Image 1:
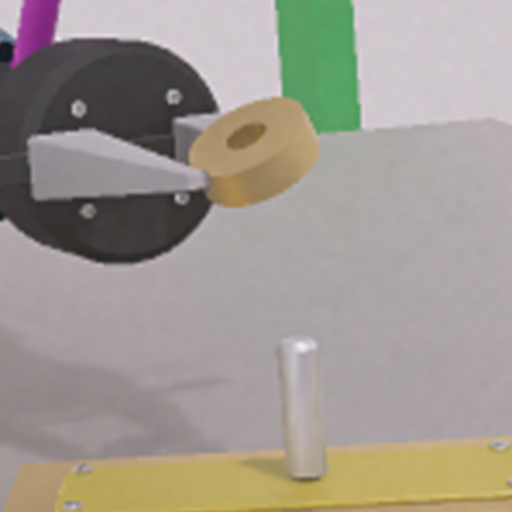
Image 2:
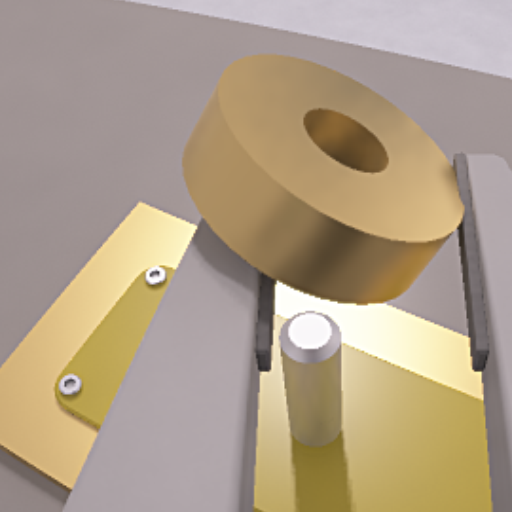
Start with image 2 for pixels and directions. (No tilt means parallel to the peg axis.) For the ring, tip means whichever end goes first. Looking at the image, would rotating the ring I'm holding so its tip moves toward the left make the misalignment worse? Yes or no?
Yes

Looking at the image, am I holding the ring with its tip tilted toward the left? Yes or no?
Yes

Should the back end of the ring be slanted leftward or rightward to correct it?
It should be slanted leftward.

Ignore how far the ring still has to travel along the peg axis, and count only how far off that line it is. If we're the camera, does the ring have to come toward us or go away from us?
away from us

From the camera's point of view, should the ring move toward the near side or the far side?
Toward the far side.

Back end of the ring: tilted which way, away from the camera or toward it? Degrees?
Away from the camera, 10°
